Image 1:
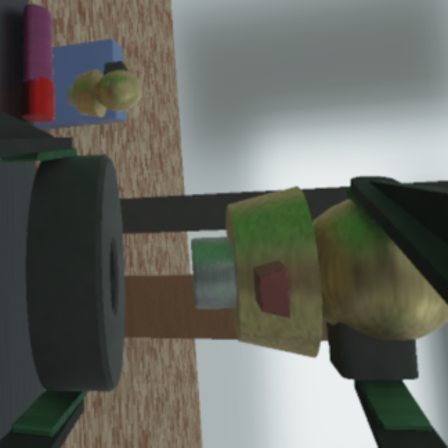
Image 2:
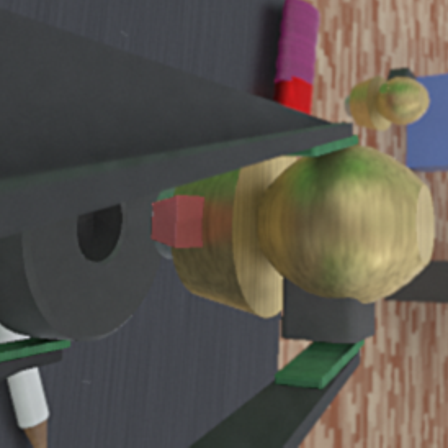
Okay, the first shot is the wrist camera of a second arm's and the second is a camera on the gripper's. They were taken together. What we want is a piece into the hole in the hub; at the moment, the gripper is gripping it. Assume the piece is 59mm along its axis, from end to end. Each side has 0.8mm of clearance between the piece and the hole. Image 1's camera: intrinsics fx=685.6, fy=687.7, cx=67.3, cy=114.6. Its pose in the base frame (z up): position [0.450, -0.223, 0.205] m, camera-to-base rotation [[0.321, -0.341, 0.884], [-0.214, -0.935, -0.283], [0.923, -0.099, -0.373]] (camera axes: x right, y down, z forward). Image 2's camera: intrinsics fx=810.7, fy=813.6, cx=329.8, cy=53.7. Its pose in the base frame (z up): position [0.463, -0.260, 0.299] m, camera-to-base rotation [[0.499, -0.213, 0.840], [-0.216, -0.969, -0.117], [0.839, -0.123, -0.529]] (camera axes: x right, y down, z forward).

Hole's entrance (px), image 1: (114, 276)
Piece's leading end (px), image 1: (192, 272)
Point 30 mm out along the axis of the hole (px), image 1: (241, 274)
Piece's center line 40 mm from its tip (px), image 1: (371, 267)
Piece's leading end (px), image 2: (169, 221)
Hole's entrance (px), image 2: (103, 222)
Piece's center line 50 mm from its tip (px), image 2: (384, 223)
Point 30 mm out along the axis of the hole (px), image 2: (217, 226)
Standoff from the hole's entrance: 18.8 mm
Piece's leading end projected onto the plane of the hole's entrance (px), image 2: (99, 219)
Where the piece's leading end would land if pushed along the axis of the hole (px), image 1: (113, 273)
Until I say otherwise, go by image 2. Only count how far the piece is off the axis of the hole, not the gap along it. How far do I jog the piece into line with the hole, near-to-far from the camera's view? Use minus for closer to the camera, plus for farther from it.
+1.7 mm
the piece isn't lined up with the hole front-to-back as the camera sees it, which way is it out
forward, toward the camera
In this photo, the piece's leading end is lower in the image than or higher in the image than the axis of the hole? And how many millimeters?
Higher, 0.8 mm
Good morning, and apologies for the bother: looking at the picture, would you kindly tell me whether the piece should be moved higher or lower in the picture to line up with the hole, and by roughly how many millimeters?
Lower, by 0.8 mm
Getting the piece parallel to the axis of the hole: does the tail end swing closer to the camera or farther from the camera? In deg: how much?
0°
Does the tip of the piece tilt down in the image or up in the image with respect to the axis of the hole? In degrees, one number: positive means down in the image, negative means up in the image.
1
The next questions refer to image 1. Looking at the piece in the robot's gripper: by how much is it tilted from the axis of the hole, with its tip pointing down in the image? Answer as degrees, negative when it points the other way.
1
